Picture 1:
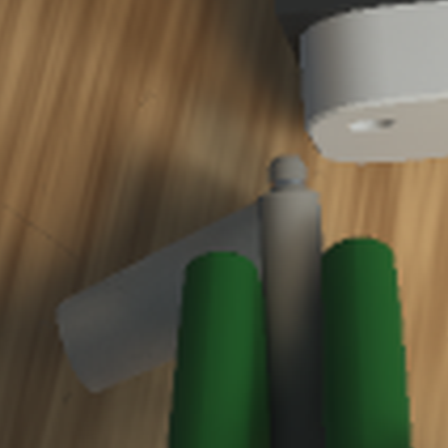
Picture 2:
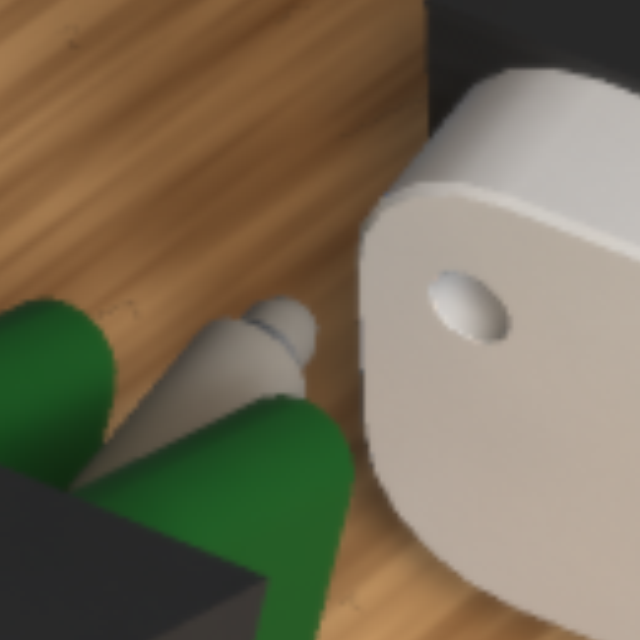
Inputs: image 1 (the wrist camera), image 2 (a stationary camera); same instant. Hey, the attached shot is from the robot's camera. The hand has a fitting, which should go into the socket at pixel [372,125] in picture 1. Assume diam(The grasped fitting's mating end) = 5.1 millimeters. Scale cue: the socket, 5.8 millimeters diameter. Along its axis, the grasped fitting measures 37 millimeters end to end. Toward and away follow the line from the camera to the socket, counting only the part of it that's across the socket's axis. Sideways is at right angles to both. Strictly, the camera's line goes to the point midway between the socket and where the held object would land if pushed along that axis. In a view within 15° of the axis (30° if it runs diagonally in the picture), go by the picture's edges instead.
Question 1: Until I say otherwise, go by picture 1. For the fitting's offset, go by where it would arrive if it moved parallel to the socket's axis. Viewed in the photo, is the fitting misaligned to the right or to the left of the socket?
Left
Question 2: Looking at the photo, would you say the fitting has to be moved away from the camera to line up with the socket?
No
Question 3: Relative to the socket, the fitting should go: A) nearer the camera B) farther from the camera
A
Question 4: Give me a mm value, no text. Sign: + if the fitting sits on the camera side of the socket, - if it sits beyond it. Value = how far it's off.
-6
